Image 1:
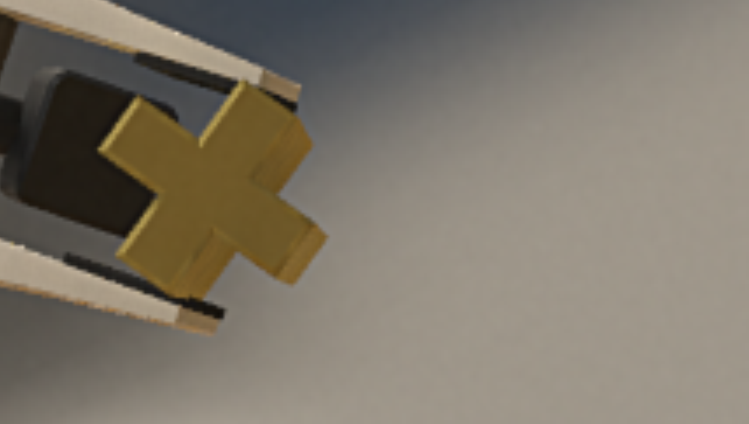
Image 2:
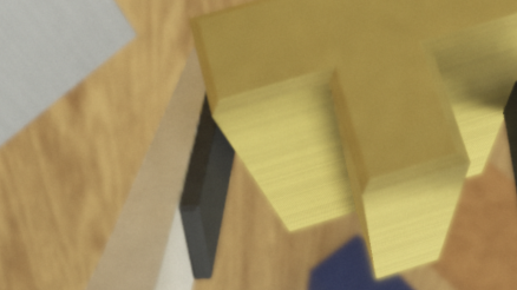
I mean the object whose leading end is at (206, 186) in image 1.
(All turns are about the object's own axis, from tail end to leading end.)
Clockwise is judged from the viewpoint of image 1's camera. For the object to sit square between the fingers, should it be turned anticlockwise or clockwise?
anticlockwise

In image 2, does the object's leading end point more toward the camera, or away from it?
away

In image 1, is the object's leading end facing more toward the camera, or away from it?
toward
